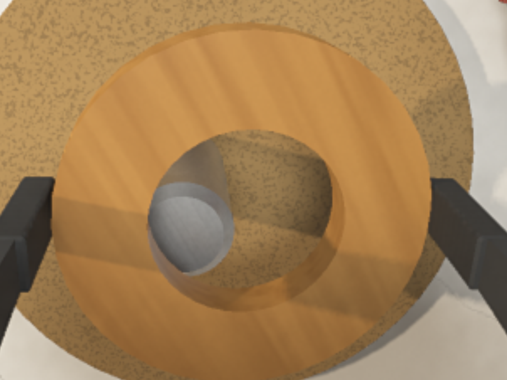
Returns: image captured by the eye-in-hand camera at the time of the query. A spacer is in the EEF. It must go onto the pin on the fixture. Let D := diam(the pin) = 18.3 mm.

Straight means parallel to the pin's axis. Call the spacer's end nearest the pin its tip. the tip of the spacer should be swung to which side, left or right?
right
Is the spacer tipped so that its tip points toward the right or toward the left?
Its tip points toward the left.
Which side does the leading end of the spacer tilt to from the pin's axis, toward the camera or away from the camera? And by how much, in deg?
toward, 1°
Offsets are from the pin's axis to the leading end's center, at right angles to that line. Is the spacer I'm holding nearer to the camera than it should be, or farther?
It's nearer than it should be.
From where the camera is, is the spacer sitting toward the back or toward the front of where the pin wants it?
front
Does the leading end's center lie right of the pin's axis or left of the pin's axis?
right
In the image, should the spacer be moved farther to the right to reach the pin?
No
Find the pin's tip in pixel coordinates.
(182, 235)
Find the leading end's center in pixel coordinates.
(241, 206)
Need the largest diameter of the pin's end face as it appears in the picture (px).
83 px
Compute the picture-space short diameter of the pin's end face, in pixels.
75 px
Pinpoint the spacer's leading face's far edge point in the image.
(250, 355)
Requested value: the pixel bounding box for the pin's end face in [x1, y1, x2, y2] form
[141, 196, 223, 272]
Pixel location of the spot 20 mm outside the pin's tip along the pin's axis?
(182, 292)
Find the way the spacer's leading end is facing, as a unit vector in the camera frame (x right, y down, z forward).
[-0.04, -0.40, 0.91]
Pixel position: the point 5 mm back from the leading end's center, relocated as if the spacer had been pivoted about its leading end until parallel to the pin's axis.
(243, 218)
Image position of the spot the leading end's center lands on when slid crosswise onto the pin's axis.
(182, 251)
